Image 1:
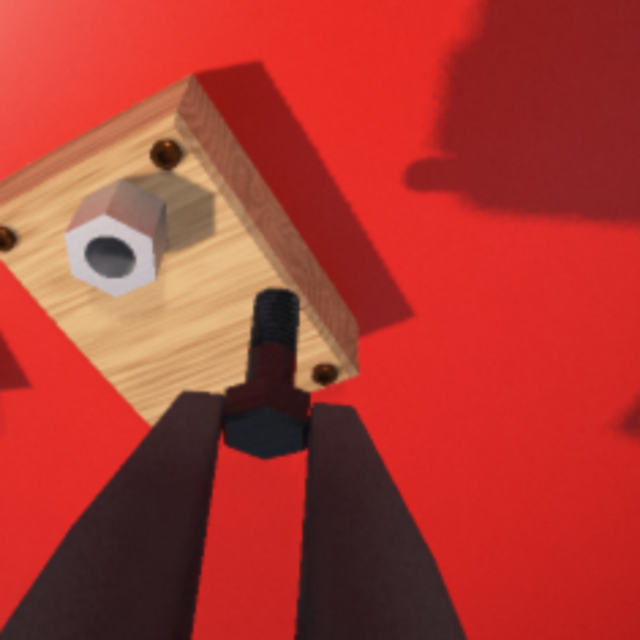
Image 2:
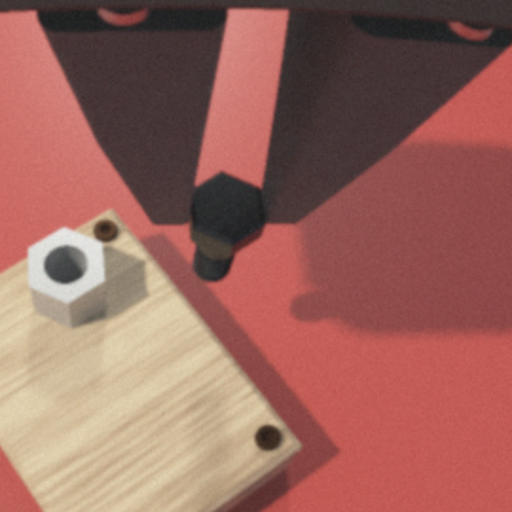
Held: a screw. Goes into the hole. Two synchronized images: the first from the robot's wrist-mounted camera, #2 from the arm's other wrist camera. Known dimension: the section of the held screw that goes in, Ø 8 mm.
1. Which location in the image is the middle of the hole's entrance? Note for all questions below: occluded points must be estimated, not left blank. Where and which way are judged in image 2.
(65, 264)
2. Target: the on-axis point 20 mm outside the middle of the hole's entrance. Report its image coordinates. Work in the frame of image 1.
(80, 332)
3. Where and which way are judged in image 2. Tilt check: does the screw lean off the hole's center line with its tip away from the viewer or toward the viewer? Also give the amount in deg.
7° away
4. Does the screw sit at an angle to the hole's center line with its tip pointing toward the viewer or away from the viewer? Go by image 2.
away
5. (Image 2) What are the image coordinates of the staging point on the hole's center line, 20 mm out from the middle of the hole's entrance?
(57, 212)
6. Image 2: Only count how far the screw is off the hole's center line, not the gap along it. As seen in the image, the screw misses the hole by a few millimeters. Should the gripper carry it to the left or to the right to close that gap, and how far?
To the left, 30 mm
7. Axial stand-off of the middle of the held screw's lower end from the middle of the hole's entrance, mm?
4 mm
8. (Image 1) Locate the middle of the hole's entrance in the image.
(110, 257)
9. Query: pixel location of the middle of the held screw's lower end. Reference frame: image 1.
(277, 301)
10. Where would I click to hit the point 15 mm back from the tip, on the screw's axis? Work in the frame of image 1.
(271, 371)
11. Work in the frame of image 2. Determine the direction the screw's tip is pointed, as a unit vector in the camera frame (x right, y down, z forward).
[0.00, 0.27, 0.96]
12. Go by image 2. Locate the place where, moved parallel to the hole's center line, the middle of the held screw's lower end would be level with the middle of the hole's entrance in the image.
(209, 274)
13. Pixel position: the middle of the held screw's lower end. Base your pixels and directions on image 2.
(211, 265)
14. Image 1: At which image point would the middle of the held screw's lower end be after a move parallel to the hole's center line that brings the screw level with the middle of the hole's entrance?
(278, 287)
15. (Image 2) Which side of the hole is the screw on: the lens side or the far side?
the lens side
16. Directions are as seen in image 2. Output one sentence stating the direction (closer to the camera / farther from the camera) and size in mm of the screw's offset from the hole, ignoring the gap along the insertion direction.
The screw is 2 mm closer to the camera.
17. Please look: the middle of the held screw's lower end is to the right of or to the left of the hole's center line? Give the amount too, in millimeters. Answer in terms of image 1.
30 mm right
